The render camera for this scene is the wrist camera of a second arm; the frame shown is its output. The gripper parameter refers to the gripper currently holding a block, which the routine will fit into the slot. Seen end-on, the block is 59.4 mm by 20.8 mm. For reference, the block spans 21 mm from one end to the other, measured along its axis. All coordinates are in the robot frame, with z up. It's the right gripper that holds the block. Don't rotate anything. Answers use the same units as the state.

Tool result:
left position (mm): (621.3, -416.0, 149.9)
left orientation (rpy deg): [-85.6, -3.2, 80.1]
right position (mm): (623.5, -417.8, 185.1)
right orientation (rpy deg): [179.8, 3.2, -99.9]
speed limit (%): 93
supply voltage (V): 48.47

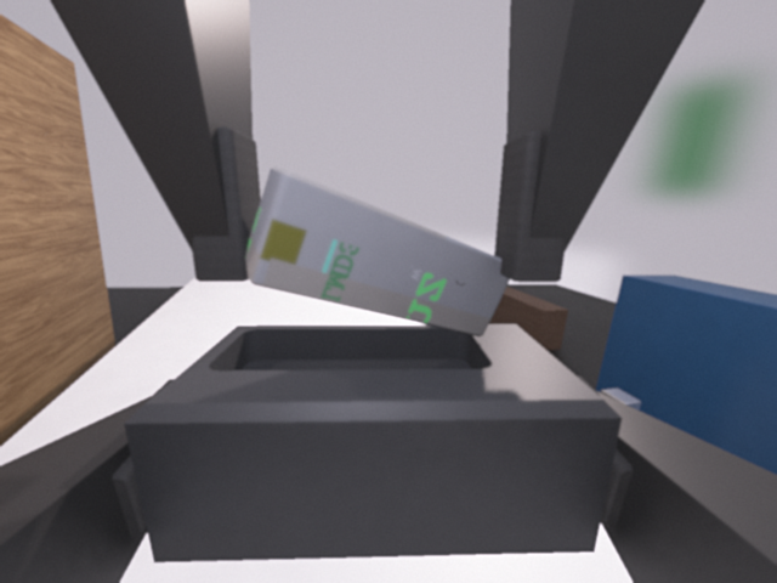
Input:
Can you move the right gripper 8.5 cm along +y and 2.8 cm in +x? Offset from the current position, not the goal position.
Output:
(28.0, 85.0, 0.0)
